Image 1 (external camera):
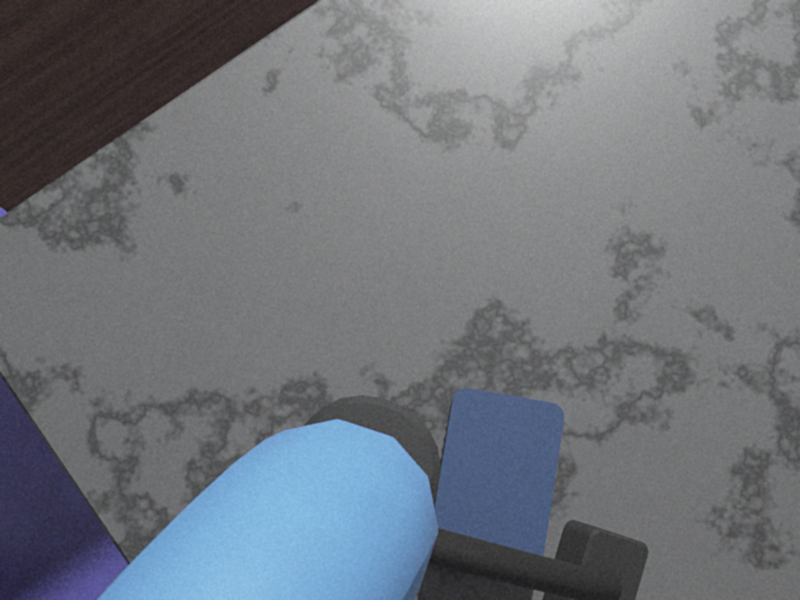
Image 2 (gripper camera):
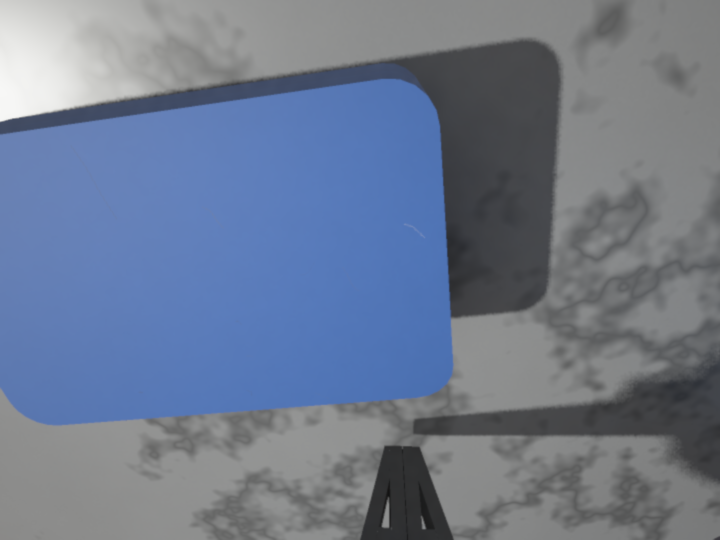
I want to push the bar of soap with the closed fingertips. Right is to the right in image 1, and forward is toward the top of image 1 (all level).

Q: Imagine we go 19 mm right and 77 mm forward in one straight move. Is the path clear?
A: Yes.
